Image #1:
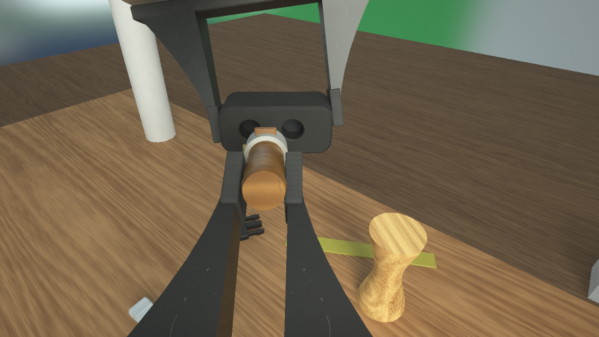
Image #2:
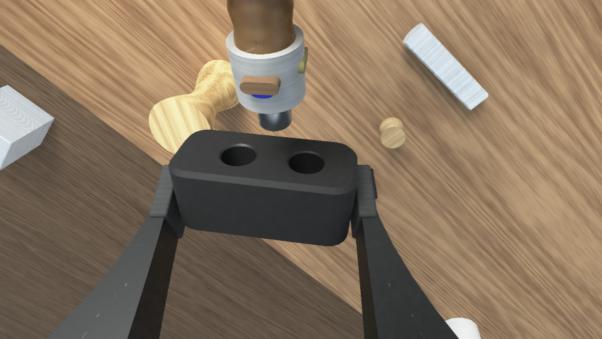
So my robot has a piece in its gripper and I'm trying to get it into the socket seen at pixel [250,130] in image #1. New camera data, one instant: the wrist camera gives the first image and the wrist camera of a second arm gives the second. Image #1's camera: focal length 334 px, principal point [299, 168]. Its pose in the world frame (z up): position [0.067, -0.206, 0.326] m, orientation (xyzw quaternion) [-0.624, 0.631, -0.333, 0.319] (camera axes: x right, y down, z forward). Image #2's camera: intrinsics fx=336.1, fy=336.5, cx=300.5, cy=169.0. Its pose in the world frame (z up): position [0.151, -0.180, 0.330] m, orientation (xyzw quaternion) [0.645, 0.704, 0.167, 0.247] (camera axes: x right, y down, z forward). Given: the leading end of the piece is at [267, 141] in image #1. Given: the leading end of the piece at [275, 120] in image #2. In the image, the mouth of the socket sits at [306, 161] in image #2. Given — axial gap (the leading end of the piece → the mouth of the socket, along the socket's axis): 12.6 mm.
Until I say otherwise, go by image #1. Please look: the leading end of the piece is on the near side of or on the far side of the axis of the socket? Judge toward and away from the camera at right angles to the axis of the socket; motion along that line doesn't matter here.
near side
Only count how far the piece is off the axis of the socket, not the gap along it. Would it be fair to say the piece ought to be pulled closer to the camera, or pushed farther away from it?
pushed
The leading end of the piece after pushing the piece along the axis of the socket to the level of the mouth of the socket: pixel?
[268, 129]
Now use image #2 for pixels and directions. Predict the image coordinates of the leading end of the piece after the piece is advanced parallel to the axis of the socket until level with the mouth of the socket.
[275, 159]
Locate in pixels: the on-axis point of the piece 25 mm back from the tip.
[263, 25]
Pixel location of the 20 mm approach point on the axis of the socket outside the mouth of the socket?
[310, 95]
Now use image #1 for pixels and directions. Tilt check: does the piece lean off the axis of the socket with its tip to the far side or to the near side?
far side
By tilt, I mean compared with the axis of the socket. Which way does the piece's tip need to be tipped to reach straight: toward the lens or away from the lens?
Toward the lens, by 12°.
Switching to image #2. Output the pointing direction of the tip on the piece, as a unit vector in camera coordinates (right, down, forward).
[0.04, 0.65, 0.76]
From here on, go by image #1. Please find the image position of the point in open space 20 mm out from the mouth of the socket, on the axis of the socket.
[244, 151]
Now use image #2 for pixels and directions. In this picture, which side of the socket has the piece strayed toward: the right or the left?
It has strayed toward the left.
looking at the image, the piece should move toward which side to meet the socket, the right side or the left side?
the right side
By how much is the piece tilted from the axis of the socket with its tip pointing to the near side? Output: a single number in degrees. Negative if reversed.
-11
